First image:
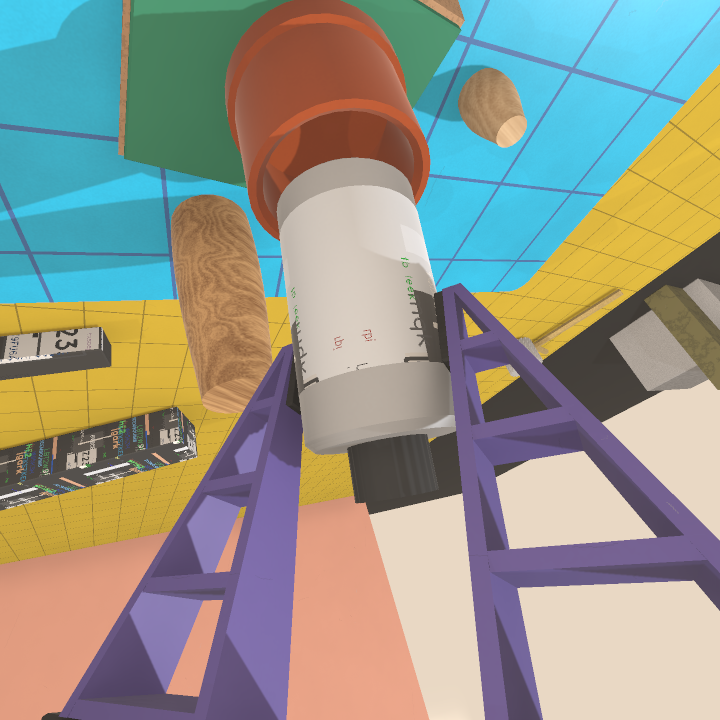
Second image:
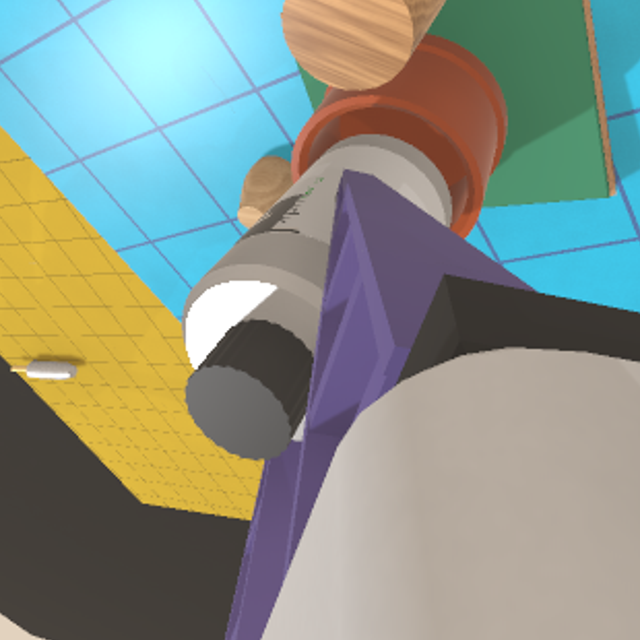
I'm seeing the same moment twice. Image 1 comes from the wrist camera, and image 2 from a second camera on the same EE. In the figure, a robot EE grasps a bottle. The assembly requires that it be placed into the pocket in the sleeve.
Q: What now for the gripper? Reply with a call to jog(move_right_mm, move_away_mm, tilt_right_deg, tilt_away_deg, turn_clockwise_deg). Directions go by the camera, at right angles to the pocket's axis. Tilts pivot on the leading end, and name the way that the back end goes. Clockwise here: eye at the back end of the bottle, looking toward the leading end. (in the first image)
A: jog(0.5, 1.1, 5, -6, 0)
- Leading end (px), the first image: (344, 204)
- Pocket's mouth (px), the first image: (342, 190)
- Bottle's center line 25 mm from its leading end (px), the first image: (358, 284)
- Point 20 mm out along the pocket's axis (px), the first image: (358, 244)
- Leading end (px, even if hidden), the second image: (380, 199)
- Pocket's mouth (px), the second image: (382, 185)
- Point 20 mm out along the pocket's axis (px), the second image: (361, 229)
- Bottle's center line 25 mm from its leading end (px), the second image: (348, 247)
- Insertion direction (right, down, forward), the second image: [0.33, -0.53, 0.79]
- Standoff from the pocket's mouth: 6 mm
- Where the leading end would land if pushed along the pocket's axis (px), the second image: (387, 186)
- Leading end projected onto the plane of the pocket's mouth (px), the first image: (339, 188)
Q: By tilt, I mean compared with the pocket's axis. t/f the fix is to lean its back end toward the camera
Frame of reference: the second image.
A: false
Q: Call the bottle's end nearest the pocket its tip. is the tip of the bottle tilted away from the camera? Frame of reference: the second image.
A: yes
